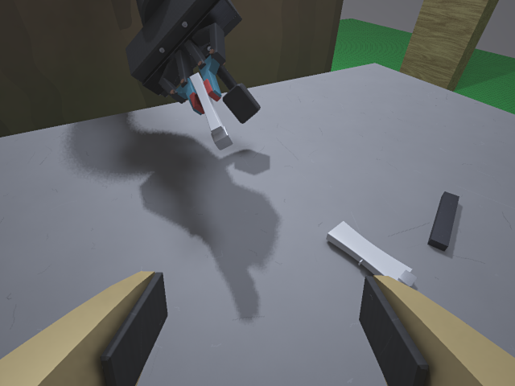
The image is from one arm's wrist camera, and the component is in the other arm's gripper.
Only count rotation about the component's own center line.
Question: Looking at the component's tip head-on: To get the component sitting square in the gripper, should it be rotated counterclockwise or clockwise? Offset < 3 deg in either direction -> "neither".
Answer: counterclockwise
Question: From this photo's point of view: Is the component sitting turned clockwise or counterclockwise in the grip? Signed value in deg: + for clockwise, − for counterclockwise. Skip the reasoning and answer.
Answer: +20
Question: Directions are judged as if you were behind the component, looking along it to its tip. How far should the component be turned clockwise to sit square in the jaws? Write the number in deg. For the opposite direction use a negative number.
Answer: +20
